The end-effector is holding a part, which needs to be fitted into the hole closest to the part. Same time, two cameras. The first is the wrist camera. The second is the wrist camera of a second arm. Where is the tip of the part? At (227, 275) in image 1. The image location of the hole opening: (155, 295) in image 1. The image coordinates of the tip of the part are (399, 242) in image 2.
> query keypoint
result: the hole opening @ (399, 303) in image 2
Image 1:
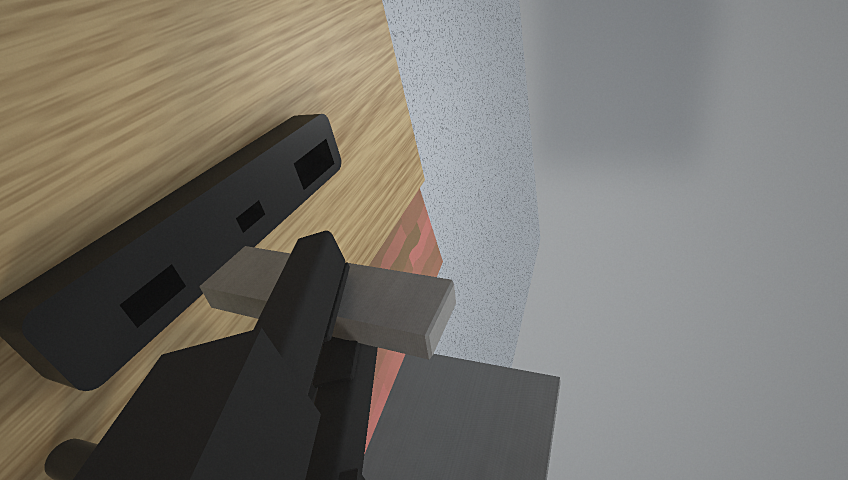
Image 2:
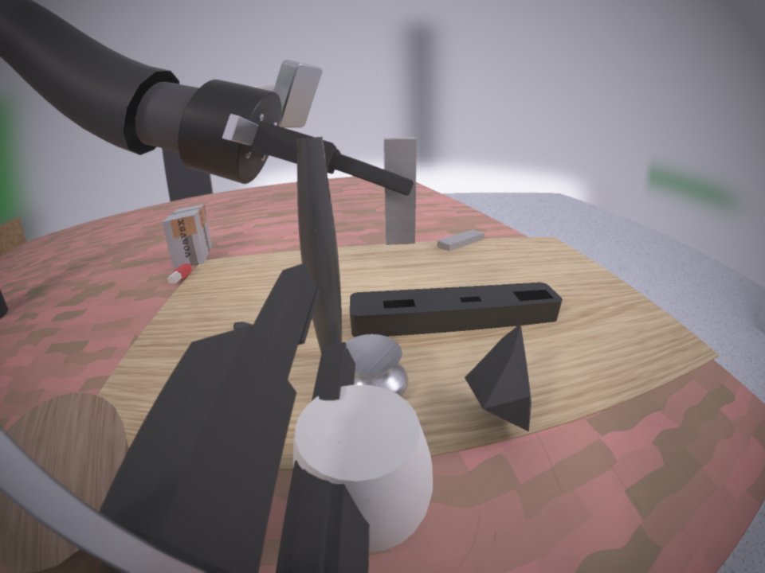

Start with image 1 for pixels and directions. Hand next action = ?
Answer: Swing the part's rear end 3 deg toward the top of the picture and 3 deg nearer to the camera, pivoting on its leading end. Shift the part 10.8 mm toward the bottom of the picture and 8.9 mm further from the camera. Then guide it straight in.
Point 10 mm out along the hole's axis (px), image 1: (172, 298)
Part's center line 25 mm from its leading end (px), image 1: (287, 287)
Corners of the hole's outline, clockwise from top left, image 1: (119, 305), (171, 263), (186, 286), (137, 328)
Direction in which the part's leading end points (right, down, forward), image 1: [-0.92, -0.12, 0.36]
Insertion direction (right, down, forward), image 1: [-0.91, -0.06, 0.40]
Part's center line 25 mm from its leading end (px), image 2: (399, 210)
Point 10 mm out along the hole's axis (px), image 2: (399, 292)
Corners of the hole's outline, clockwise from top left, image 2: (382, 300), (413, 299), (415, 306), (383, 308)
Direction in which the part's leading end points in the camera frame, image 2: [0.02, 0.86, 0.51]
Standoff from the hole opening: 44.6 mm
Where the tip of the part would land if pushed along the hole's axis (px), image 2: (399, 295)
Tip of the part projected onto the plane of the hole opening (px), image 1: (140, 263)
